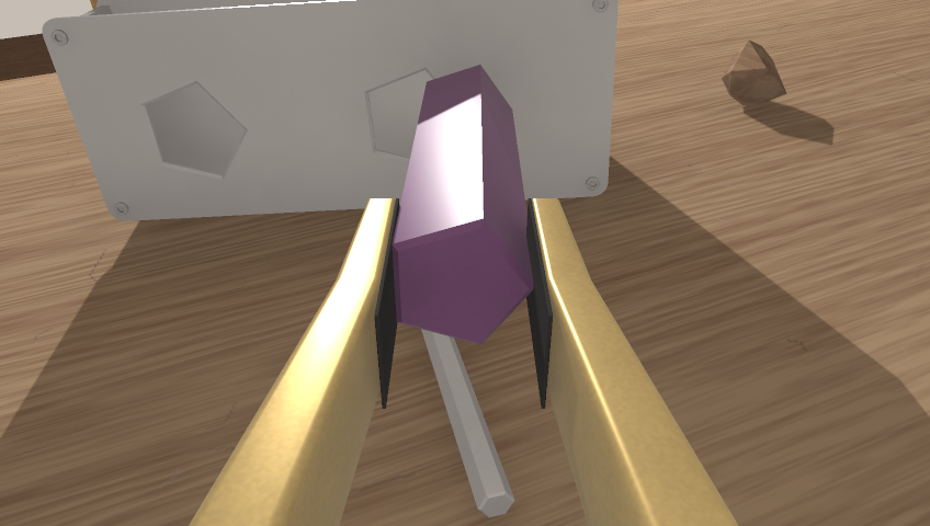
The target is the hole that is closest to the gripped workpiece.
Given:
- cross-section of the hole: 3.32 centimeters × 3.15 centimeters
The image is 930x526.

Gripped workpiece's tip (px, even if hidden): [465, 108]
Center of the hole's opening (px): [413, 120]
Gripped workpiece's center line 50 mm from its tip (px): [462, 170]
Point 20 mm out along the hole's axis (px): [409, 143]
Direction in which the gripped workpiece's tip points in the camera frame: [0.02, -0.51, 0.86]
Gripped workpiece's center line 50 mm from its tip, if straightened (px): [465, 174]
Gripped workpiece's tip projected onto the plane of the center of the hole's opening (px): [465, 97]
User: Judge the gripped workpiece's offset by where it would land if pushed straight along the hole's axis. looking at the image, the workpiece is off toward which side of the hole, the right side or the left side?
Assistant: the right side
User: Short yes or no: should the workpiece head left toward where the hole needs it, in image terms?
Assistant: Yes
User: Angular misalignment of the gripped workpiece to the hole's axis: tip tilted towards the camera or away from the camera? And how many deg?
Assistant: Away, 1°
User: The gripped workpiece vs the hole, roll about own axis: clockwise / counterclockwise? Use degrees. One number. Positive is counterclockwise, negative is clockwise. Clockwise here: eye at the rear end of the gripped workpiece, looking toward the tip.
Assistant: -3
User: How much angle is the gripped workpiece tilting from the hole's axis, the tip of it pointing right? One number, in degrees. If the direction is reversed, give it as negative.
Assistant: +1
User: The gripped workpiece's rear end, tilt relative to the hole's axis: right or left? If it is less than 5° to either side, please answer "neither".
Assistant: neither
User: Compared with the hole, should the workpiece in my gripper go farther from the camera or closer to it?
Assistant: It should go farther from the camera.
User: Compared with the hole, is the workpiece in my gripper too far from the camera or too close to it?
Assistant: It's too close to the camera.
